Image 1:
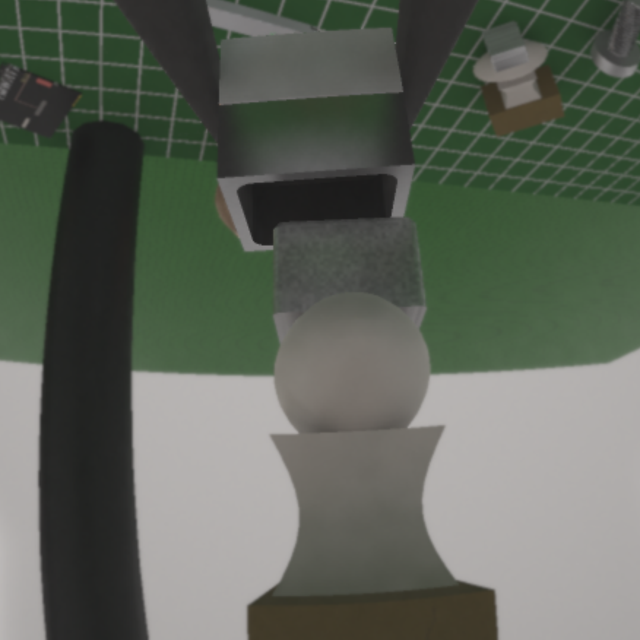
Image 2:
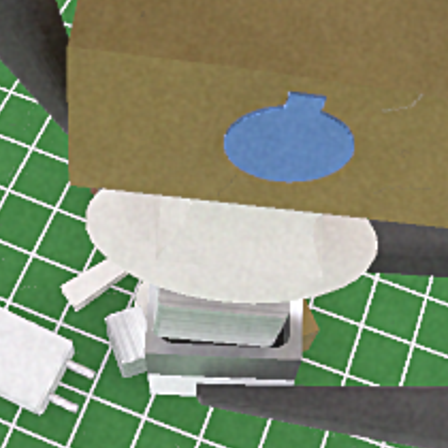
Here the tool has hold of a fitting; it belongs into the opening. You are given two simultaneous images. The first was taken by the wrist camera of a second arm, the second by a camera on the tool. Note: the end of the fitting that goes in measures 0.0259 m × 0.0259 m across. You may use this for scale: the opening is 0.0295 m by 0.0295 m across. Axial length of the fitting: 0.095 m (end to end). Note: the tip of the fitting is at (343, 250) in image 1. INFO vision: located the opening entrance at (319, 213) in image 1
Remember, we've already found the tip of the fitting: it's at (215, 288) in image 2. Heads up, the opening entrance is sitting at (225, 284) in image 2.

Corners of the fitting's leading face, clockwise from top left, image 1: (276, 222), (412, 216), (399, 274), (285, 279)
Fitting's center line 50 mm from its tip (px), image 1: (358, 510)
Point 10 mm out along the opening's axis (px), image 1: (322, 260)
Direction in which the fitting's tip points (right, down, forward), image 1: [-0.03, -0.85, 0.53]
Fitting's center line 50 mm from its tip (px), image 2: (254, 168)
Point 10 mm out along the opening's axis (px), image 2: (227, 266)
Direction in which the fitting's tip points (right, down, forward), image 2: [-0.21, 0.48, 0.85]
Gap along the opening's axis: 7.4 mm
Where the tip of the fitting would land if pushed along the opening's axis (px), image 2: (215, 301)
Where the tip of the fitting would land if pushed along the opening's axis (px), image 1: (340, 216)
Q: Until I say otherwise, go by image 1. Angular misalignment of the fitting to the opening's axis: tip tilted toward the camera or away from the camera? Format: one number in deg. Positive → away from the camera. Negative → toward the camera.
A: 6
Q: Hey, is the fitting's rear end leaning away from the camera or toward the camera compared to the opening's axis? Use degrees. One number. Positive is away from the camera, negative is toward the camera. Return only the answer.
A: -6
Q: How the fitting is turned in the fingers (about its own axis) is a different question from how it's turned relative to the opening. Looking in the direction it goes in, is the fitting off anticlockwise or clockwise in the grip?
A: clockwise
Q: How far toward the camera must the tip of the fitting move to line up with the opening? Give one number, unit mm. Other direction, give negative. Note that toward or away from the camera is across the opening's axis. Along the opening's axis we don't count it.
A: 2.3
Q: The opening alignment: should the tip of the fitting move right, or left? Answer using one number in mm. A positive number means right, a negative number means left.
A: -4.3
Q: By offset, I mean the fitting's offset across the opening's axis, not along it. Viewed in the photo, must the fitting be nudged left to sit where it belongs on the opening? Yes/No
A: Yes
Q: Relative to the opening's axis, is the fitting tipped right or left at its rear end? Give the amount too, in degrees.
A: Left, 1°
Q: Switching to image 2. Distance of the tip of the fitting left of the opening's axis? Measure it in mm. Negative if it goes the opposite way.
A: 2.1
